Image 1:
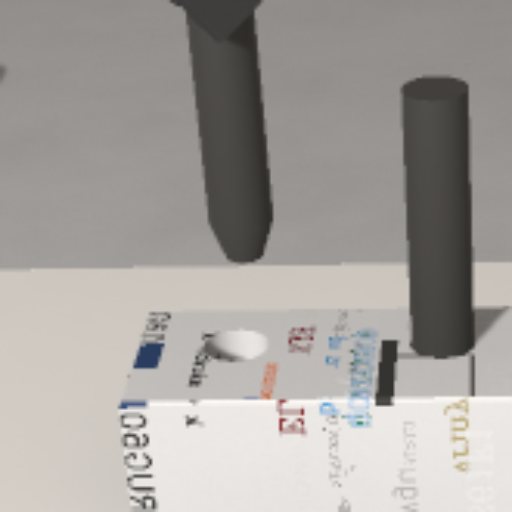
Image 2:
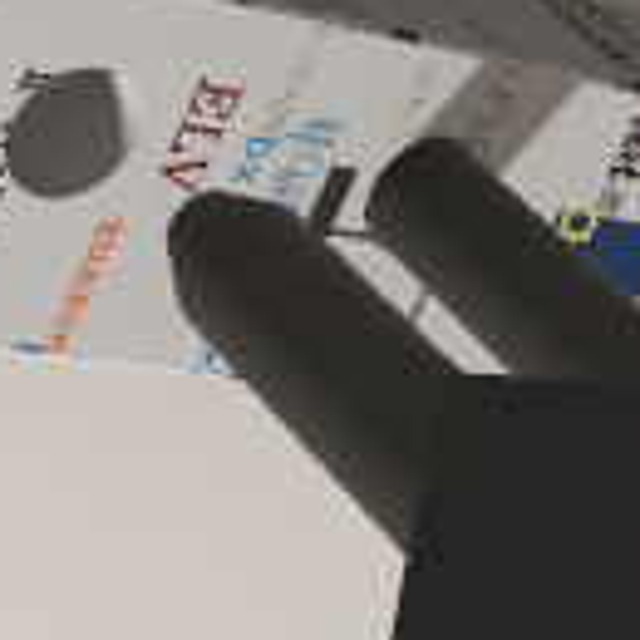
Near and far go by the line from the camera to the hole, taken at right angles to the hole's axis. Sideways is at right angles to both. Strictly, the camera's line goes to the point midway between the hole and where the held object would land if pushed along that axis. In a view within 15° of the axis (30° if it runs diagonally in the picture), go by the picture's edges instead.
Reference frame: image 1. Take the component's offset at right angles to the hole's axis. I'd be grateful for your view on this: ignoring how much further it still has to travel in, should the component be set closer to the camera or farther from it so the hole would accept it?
closer
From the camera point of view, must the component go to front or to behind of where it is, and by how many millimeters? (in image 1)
To front, 1 mm
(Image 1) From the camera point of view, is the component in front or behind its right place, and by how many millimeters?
Behind, 1 mm
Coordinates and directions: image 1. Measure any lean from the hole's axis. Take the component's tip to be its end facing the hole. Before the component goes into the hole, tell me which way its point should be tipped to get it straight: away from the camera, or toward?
Away
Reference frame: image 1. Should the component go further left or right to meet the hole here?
left
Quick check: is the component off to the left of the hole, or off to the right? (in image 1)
It's off to the right.
